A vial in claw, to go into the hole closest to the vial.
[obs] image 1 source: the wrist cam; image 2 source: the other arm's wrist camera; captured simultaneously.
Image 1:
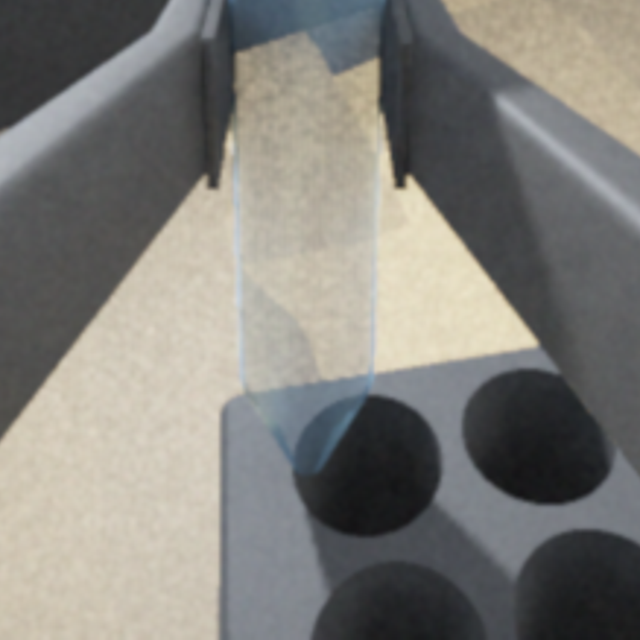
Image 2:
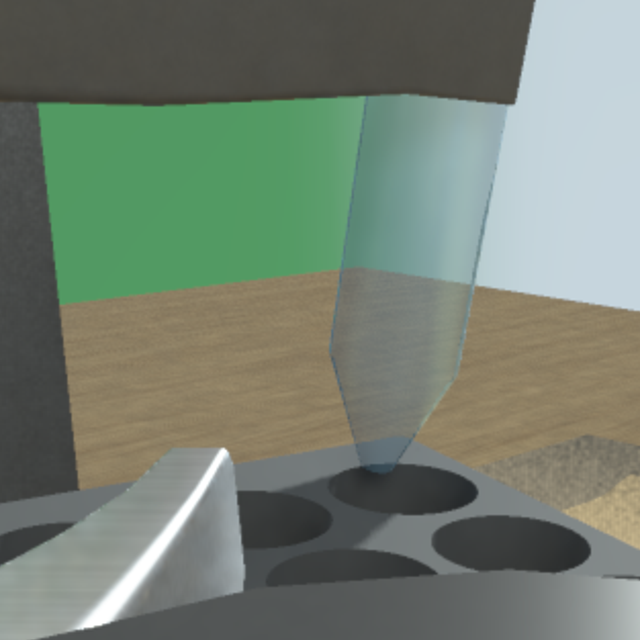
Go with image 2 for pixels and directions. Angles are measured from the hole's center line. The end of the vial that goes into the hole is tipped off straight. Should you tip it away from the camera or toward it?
toward
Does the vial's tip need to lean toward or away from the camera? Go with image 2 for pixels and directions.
It needs to lean toward the camera.
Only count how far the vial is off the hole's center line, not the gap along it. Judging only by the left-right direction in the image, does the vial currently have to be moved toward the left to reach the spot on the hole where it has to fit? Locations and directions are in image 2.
No
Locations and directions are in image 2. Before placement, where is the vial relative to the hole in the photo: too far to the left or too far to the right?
It's too far to the left.
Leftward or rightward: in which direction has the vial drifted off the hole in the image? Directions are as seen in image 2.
Leftward
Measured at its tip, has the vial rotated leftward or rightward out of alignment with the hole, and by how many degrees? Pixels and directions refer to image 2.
Leftward, 8°
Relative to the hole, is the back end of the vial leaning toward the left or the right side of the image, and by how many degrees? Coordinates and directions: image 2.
Toward the right side, 8 degrees
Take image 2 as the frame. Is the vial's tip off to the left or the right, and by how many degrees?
The left, 8°
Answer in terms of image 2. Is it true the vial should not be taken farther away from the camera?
Yes
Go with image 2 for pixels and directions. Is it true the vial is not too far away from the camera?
No
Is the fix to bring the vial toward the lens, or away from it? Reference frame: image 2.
Toward the lens, 9 mm.
